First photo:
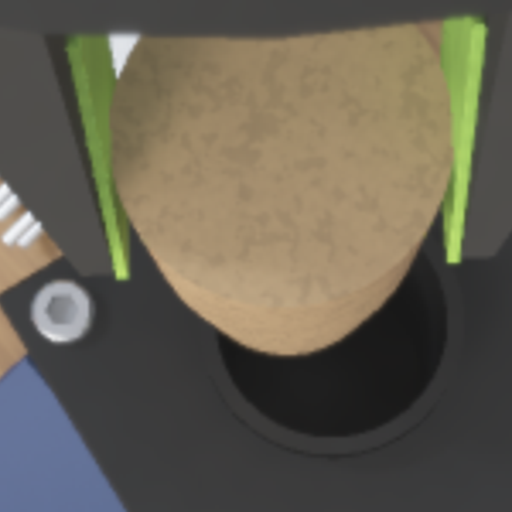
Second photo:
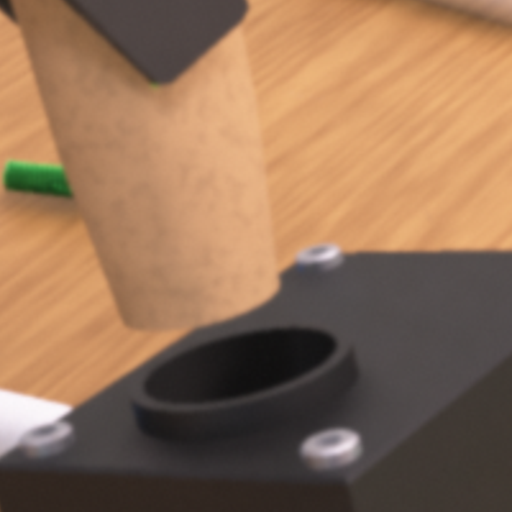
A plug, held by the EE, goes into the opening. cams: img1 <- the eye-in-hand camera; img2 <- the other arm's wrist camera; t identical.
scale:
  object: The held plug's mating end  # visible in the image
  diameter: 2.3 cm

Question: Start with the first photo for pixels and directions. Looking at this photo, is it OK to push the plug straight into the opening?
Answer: Not yet. Move the plug 4.4 mm right and 4.3 mm down in the image. Then slide it straight in.
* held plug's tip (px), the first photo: (287, 258)
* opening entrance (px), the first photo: (331, 321)
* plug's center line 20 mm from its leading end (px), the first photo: (284, 208)
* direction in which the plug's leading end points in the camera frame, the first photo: [0.00, 0.03, 1.00]
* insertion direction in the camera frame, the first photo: [0.00, 0.03, 1.00]
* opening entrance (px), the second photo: (240, 364)
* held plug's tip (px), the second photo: (200, 301)
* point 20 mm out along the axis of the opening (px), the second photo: (201, 206)
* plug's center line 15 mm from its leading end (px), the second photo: (169, 178)
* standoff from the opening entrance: 10.5 mm
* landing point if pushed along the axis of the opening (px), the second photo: (221, 384)
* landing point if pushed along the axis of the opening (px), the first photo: (288, 279)
